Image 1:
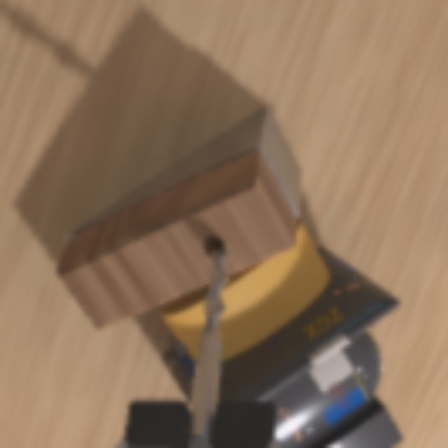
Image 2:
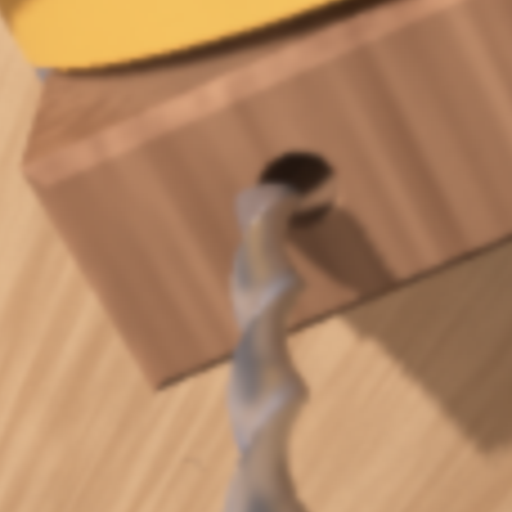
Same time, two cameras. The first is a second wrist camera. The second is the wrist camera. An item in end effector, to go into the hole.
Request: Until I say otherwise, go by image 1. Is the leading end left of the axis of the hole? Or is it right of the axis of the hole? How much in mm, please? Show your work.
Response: Leading end at (221, 253), hole at (213, 246)
Gap along the axis ≈ 2.3 mm
Pushed straight in, it lands at (222, 248)
Its miss has a component of 9.2 px right
Scale that way ≈ 4.24 px/mm
Offset = 9.2 / 4.24 = 2.2 mm
So: Right, 2.2 mm

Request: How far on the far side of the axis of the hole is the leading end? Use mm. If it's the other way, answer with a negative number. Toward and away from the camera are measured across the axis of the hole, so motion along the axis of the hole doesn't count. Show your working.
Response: Image 1: leading end at (221, 253), hole at (213, 246)
Image 2: leading end at (269, 198), hole at (300, 189)
Let g be the gap along the axis, d the offset away from image 1's camera, and s the offset to the right in image 1
s ≈ 2.2 mm
In image 1 it looks 1.3 mm out along the axis: 0.5 g + 0.87 d - 0.01 s = 1.3
In image 2 it looks 0.5 mm out along the axis: 0.46 g - 0.87 d - 0.17 s = 0.5
Solving: g = 2.3 mm, d = 0.2 mm
So: +0.2

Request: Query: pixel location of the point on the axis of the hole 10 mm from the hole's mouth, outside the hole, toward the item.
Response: (210, 268)

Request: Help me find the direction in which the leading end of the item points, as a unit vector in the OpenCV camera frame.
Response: [0.02, -0.60, 0.80]

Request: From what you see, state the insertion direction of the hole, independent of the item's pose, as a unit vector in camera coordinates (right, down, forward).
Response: [0.02, -0.60, 0.80]

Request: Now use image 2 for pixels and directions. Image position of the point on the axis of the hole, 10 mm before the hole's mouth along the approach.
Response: (302, 262)

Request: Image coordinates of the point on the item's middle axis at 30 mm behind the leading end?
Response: (269, 466)

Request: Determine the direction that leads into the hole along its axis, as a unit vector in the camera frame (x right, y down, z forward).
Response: [0.00, -0.36, 0.93]

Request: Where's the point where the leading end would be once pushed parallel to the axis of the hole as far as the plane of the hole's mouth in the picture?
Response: (269, 182)
